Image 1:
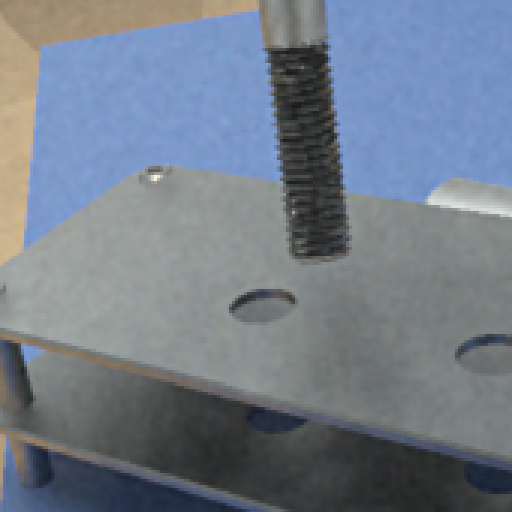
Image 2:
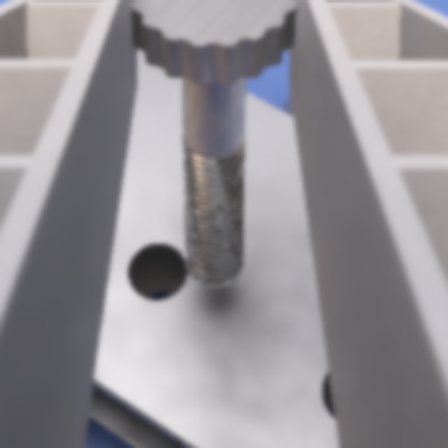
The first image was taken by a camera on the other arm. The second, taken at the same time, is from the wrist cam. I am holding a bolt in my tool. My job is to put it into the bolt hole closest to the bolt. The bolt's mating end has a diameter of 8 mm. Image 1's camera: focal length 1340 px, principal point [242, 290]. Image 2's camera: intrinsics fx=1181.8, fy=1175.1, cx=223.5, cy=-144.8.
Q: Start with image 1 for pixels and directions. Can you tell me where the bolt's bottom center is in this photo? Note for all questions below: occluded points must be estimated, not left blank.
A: [320, 254]
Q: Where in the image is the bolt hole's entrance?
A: [262, 305]
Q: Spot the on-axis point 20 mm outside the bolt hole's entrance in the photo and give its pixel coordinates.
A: [241, 162]
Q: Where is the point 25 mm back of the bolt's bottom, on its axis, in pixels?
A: [297, 48]
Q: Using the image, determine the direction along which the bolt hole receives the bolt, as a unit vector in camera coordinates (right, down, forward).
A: [0.14, 0.86, 0.49]
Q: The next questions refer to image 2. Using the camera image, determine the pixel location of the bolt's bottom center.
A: [214, 263]
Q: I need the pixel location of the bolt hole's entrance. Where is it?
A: [157, 271]
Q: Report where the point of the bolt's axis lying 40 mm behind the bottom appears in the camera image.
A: [213, 49]
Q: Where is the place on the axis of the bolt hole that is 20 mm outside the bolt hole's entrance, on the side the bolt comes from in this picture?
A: [151, 204]
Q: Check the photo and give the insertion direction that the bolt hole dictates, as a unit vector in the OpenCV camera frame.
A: [0.00, 0.69, 0.72]
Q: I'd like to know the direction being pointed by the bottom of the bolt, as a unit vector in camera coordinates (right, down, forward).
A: [0.00, 0.83, 0.56]
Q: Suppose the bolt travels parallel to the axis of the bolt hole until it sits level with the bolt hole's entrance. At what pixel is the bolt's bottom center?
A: [214, 288]
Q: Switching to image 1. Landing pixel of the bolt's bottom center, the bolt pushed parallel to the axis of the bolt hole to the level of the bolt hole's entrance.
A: [327, 308]
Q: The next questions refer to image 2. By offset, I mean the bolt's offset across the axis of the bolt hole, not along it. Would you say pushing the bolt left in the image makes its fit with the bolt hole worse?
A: No
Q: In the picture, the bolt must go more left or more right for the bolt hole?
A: More left
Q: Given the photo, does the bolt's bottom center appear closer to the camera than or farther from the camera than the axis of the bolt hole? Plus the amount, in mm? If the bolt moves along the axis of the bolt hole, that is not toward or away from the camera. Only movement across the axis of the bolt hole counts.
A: Closer, 3 mm
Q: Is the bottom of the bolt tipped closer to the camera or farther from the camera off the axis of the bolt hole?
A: Closer
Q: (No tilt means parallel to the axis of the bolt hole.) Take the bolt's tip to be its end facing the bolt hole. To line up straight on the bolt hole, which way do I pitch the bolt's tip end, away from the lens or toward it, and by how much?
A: Away from the lens, 12°
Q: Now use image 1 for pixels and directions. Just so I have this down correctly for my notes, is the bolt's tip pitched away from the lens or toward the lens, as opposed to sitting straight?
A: Toward
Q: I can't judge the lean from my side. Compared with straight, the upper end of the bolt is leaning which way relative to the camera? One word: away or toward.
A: away
